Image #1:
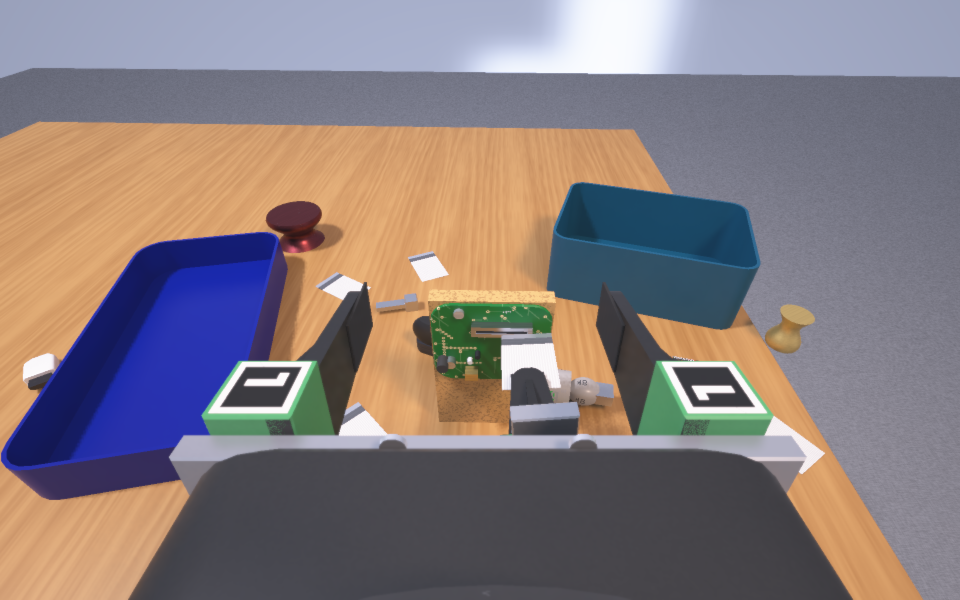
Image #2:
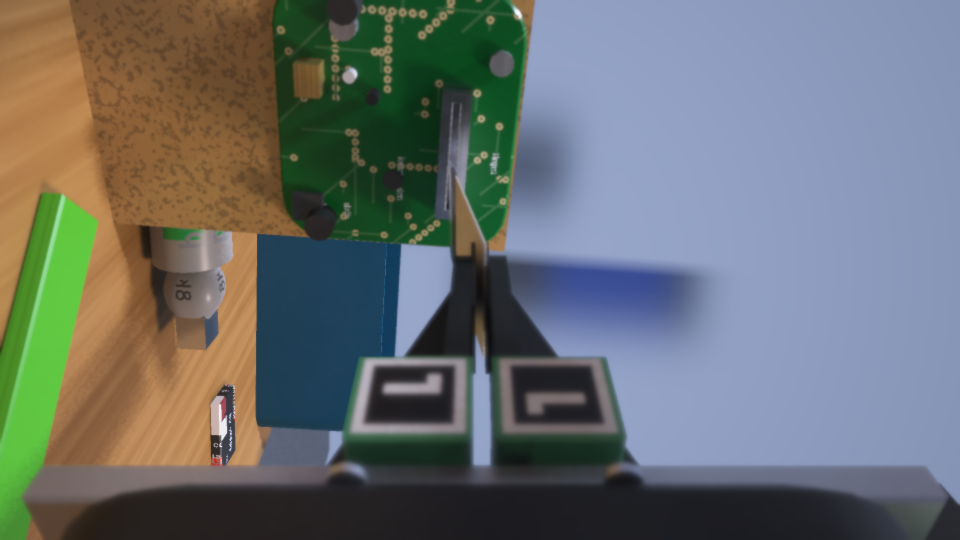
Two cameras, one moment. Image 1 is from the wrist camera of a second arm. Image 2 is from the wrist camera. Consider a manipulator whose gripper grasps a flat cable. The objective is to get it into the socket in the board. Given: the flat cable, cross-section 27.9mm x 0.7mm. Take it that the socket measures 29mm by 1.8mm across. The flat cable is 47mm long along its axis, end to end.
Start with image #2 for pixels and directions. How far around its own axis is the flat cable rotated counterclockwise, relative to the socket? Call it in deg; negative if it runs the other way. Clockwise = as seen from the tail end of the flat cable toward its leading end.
5

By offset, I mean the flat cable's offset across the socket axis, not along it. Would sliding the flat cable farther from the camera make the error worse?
Yes

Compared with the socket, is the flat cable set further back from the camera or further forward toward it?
Further back

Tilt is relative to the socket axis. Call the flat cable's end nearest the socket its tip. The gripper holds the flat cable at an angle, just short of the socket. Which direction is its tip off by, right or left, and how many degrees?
Left, 10 degrees

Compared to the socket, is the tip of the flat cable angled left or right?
Left.

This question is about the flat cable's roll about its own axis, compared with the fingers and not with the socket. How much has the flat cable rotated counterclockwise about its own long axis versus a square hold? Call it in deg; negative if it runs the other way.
0

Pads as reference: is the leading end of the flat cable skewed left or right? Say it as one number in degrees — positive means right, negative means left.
-10
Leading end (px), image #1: [526, 334]
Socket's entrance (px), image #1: [501, 332]
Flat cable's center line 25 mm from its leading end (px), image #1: [528, 361]
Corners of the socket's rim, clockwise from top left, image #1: [476, 331], [527, 332], [527, 334], [476, 333]
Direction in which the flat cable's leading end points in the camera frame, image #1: [0.04, -0.49, 0.87]
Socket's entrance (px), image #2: [452, 159]
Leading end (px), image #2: [450, 210]
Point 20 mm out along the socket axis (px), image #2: [450, 189]
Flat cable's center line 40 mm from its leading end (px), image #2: [478, 287]
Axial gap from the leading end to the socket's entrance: 1.6 mm
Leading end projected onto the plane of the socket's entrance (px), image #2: [450, 207]
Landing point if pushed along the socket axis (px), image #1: [526, 332]
